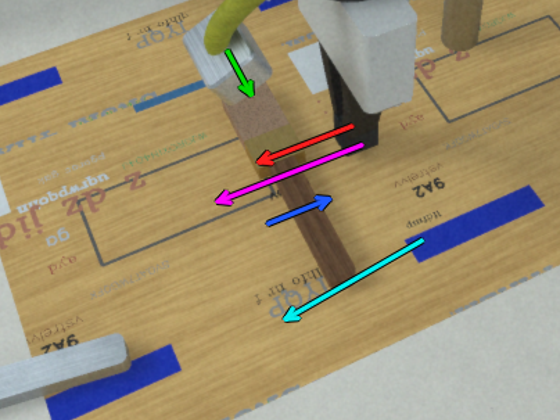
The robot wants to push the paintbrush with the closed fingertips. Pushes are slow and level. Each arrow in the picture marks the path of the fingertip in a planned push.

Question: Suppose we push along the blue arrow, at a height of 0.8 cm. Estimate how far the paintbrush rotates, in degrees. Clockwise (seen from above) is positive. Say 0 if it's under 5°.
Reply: -26
